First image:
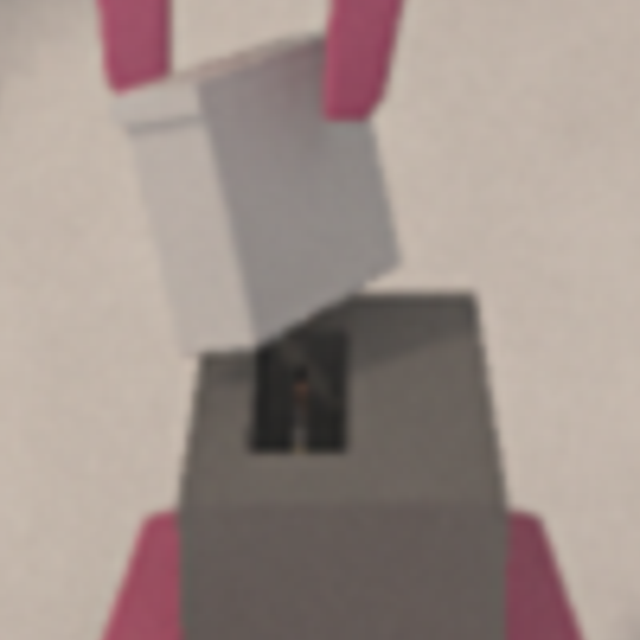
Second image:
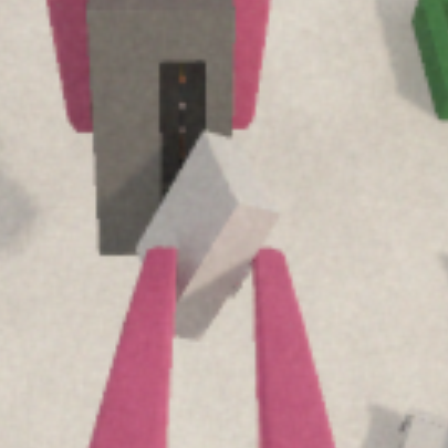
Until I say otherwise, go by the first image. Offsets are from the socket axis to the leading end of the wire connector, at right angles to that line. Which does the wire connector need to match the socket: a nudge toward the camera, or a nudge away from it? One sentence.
It needs a nudge toward the camera.
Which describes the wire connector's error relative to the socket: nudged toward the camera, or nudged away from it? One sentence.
It's nudged away from the camera.
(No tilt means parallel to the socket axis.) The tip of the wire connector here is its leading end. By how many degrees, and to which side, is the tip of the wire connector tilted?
12.0° to the right
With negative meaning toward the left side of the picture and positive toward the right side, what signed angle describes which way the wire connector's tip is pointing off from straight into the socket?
+12.0°
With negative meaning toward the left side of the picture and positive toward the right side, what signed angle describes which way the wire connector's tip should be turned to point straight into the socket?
-12.0°
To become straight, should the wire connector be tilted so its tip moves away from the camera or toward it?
It should be tilted so its tip moves away from the camera.
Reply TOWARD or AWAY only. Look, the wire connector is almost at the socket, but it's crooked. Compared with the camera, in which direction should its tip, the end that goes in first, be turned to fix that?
AWAY
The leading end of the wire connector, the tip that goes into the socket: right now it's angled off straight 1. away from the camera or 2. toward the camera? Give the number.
2
